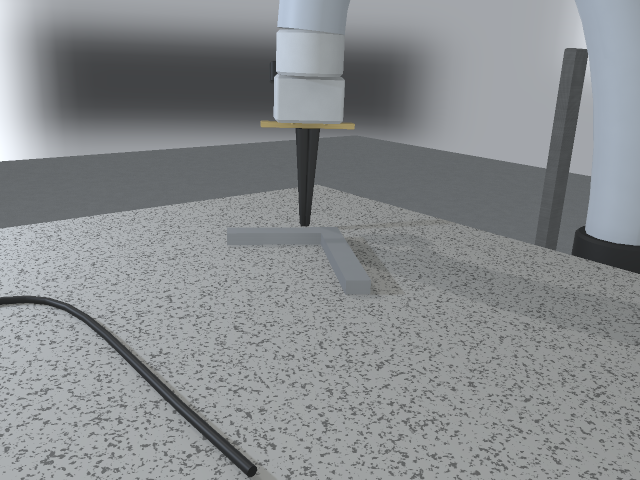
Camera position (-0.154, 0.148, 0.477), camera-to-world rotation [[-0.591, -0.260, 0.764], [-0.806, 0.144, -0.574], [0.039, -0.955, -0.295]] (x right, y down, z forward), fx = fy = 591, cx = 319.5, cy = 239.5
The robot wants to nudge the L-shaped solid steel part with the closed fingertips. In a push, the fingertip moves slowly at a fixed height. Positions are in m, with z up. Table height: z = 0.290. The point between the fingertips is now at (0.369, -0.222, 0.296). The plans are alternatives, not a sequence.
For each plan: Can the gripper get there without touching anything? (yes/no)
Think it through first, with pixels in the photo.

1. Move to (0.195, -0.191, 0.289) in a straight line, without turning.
Path of the gripper's tip: (304, 225) to (388, 286)
Height above the table: 0.006 m to -0.001 m
After 0.027 m, a finger hits the L-shaped solid steel part at (314, 227).
Answer: no

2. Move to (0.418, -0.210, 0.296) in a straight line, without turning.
Path of the gripper's tip: (304, 225) to (272, 216)
Height above the table: 0.006 m to 0.006 m
Nothing is in the way.
Answer: yes
